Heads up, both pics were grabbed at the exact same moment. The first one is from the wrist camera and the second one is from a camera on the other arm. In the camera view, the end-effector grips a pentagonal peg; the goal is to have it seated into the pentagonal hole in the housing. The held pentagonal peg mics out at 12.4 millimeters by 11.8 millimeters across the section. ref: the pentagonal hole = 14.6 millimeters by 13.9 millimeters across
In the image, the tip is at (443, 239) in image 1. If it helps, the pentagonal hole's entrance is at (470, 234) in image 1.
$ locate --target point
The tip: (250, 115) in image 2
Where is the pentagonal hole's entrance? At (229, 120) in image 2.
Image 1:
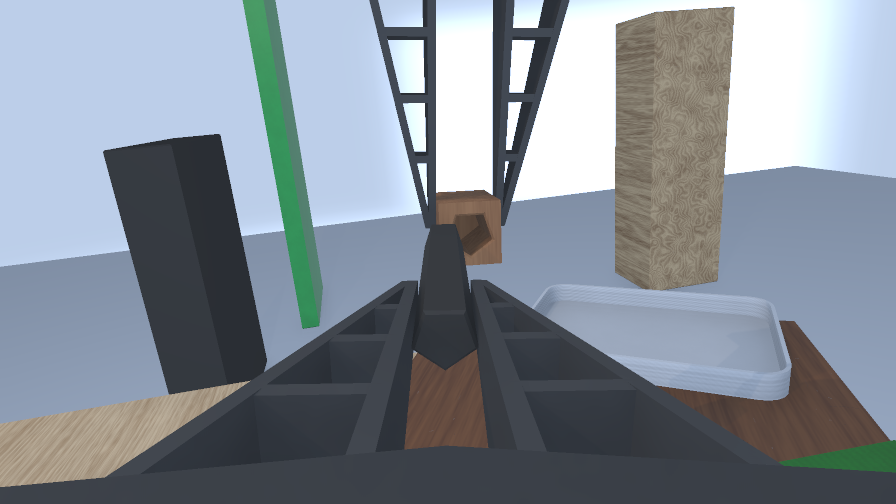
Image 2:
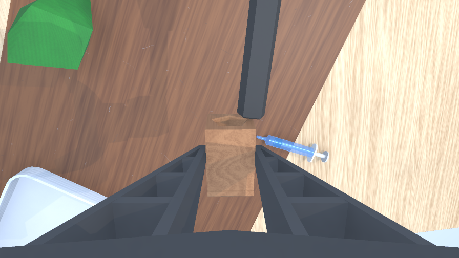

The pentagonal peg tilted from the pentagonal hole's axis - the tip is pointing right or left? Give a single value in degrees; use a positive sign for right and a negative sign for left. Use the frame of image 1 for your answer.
5.6
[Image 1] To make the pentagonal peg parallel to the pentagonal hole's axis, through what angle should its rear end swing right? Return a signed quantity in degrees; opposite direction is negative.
5.6
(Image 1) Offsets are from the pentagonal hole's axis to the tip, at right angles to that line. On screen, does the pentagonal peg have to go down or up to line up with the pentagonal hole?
Up
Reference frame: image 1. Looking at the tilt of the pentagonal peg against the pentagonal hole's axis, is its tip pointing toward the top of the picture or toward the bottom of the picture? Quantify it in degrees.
Up, 1.4 degrees
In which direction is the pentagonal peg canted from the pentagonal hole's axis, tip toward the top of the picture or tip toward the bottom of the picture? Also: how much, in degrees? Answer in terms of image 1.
Up, 1.4 degrees
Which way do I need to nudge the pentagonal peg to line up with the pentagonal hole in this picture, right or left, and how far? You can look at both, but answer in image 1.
Right, 9.2 mm
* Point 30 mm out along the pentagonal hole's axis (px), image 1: (487, 254)
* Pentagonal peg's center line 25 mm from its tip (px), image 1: (443, 259)
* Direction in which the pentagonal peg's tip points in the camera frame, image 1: [-0.01, -0.26, 0.97]
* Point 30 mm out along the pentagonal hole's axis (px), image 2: (230, 49)
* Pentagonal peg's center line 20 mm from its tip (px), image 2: (256, 69)
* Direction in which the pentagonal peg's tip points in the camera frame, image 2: [-0.10, 0.94, 0.32]
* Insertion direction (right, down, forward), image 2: [0.00, 0.94, 0.35]
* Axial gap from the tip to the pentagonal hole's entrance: 2.0 mm
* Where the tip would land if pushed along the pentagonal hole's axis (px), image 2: (250, 120)
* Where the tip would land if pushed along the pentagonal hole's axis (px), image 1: (443, 238)
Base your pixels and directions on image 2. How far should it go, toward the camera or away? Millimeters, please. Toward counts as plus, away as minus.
+1.5 mm
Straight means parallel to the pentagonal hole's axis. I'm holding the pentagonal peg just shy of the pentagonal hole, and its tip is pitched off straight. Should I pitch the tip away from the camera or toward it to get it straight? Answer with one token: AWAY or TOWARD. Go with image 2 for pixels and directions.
AWAY
